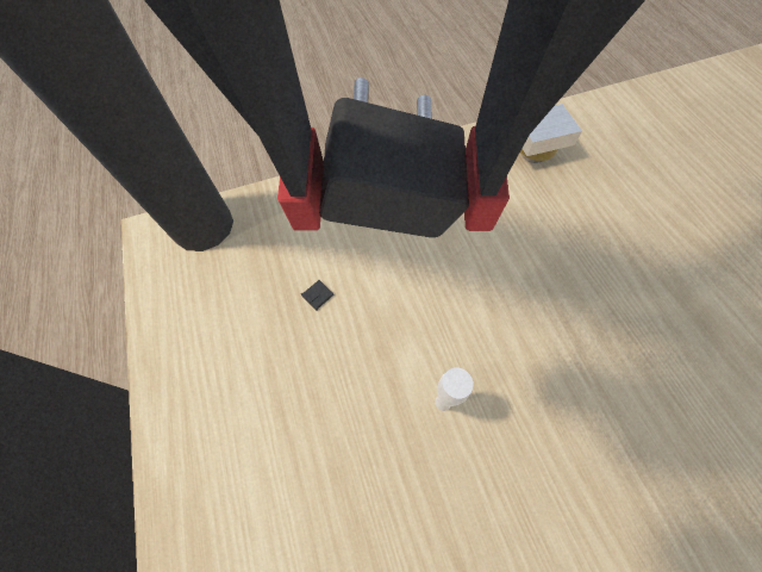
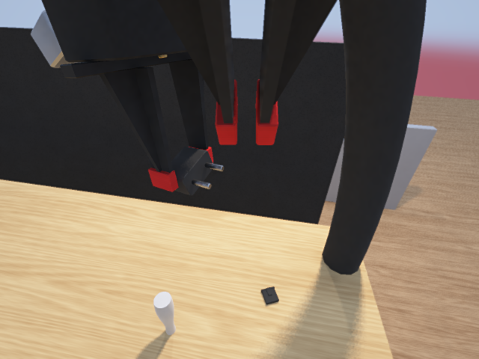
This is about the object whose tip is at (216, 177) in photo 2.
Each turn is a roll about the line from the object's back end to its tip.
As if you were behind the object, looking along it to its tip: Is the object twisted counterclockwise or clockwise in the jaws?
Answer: Clockwise

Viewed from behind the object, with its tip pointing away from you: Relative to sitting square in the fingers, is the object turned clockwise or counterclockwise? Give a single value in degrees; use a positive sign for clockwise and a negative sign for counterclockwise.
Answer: 18

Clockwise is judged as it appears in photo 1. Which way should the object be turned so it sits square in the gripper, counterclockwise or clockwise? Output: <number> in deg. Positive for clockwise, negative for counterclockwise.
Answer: -18
